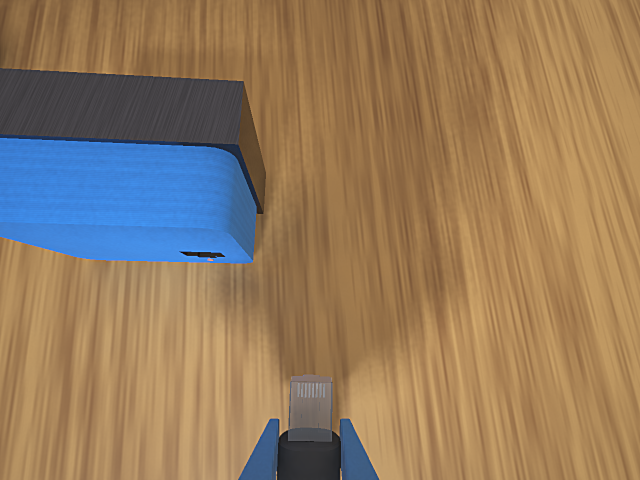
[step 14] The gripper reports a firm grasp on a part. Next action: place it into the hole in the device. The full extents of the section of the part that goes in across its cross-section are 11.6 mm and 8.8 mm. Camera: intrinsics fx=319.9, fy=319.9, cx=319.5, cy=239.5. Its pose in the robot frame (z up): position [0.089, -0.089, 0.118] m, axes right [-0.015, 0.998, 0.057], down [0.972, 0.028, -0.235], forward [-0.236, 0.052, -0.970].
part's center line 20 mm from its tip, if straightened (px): (309, 458)
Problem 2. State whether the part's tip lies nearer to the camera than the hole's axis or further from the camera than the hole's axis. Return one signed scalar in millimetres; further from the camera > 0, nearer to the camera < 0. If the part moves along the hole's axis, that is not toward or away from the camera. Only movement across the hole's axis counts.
-8
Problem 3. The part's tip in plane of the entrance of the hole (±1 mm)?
no
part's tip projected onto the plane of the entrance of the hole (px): (314, 255)
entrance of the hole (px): (203, 254)
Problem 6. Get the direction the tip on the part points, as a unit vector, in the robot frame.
[-1.00, 0.01, 0.04]
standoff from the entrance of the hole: 36 mm
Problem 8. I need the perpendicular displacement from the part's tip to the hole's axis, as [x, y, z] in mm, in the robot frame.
[0.0, -34.6, -3.0]
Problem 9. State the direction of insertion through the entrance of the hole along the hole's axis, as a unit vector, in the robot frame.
[-1.00, 0.00, 0.00]
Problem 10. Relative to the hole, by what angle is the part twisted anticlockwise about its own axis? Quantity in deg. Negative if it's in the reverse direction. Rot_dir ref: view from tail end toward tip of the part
1.8
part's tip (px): (311, 378)
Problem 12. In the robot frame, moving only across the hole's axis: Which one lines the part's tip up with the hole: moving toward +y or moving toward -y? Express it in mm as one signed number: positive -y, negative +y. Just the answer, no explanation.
35
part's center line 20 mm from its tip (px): (309, 457)
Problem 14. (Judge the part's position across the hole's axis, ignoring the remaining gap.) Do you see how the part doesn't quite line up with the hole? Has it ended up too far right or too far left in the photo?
It's ended up too far right.
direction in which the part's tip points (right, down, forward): [0.03, -0.98, 0.19]
